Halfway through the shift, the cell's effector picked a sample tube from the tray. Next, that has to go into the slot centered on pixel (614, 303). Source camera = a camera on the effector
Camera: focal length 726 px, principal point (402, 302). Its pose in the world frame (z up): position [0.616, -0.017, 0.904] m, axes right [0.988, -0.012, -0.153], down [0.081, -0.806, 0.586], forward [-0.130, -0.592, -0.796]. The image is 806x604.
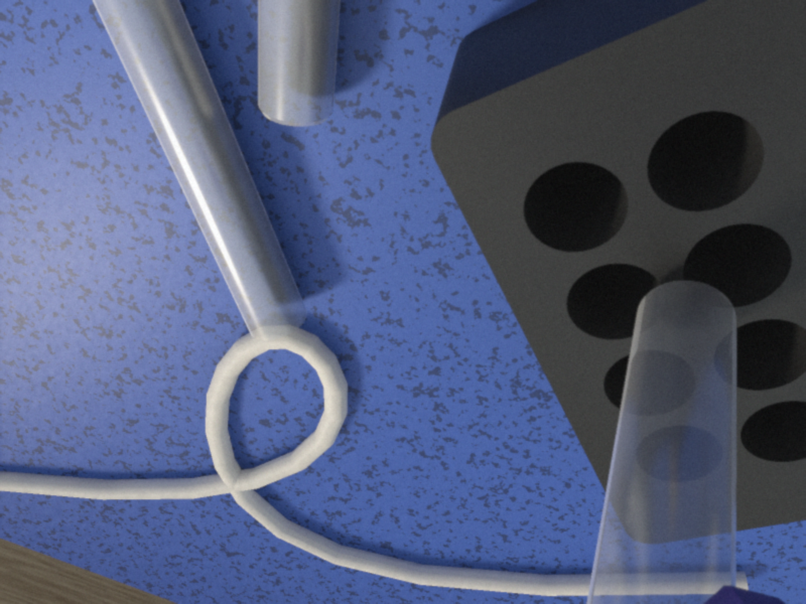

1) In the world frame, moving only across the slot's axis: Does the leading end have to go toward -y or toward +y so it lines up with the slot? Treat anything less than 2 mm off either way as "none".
none
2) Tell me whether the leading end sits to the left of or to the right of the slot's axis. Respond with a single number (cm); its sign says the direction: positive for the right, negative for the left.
0.94
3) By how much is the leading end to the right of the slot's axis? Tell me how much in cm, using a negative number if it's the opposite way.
0.94
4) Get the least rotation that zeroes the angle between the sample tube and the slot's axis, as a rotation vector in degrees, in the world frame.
[-1, 11, 0]
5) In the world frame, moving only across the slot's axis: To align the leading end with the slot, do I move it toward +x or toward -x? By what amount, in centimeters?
-x, 0.97 cm
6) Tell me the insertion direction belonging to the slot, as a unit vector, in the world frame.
[0.00, 0.00, -1.00]
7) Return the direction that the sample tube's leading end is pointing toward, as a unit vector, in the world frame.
[0.19, 0.02, -0.98]
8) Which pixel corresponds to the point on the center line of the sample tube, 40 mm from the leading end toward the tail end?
(665, 541)
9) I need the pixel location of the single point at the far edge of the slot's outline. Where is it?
(623, 339)
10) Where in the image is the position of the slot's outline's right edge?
(664, 294)
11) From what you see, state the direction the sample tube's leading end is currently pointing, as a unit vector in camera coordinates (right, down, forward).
[0.34, -0.57, 0.74]
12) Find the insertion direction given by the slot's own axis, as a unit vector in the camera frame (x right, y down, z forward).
[0.15, -0.59, 0.80]
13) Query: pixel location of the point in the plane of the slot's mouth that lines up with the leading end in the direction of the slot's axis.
(683, 305)
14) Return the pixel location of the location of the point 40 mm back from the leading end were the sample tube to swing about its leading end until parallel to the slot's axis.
(747, 552)
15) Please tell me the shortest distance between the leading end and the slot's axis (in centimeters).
0.97 cm
